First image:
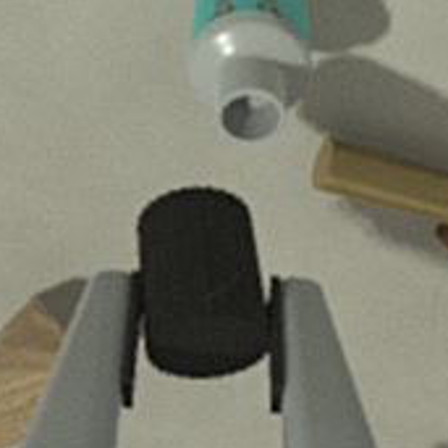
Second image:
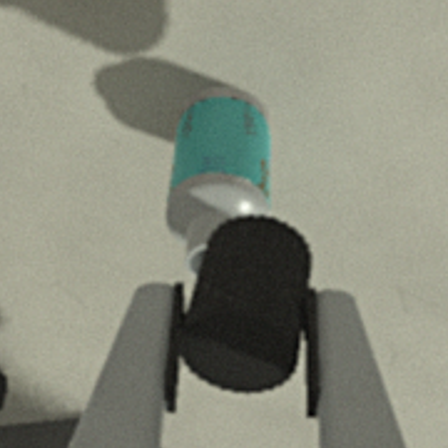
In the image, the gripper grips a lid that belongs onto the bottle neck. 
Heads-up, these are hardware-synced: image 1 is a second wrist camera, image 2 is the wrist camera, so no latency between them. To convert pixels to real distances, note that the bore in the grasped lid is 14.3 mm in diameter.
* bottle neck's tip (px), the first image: [250, 118]
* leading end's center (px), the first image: [194, 222]
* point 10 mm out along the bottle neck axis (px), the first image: [251, 157]
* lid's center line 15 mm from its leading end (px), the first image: [202, 294]
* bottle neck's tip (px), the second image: [213, 264]
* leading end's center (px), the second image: [259, 255]
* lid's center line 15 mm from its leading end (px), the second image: [247, 311]
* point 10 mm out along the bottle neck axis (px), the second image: [211, 301]
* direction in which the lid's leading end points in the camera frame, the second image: [0.11, -0.42, 0.90]
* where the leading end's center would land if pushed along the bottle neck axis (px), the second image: [260, 215]
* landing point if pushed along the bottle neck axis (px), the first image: [196, 180]
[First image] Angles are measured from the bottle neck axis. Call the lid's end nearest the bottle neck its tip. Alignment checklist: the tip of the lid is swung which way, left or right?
left
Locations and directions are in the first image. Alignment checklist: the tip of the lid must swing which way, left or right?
right
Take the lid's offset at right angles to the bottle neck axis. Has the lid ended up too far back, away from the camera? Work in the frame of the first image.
Yes
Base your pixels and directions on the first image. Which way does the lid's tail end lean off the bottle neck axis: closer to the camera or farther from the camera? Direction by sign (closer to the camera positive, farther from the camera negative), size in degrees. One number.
-6.1
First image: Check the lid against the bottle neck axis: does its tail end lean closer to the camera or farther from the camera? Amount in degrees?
6.1° farther
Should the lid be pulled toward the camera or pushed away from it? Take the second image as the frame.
pushed
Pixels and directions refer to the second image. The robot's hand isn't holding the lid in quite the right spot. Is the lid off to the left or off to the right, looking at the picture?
It's off to the right.
